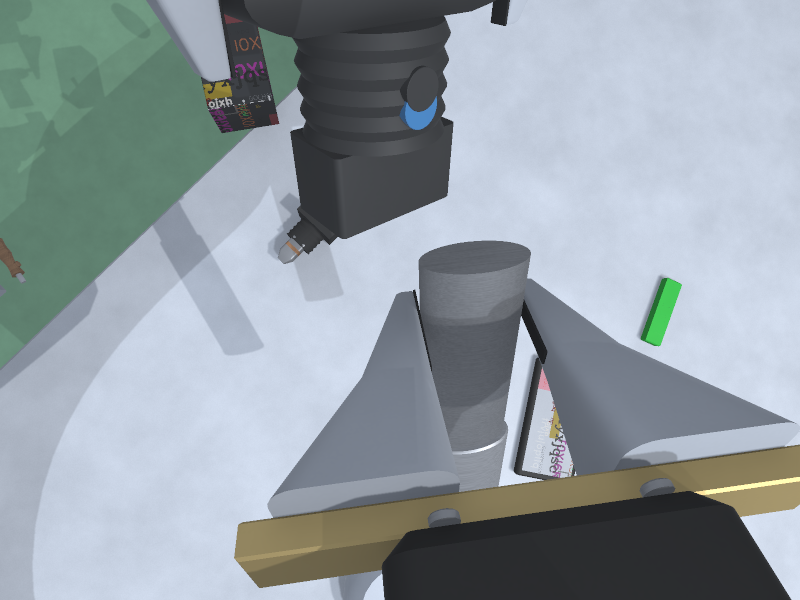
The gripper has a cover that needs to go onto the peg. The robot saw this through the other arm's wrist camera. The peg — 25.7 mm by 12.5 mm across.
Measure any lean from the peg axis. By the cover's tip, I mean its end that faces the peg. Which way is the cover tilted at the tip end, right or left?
Left
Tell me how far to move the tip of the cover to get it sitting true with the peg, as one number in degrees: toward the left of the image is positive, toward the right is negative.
-3°
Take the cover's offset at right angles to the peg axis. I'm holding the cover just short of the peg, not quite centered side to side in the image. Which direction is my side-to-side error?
Leftward.
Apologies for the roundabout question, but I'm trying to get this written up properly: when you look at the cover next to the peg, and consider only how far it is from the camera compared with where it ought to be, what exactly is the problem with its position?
It's too far from the camera
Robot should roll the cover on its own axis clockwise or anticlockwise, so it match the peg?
clockwise
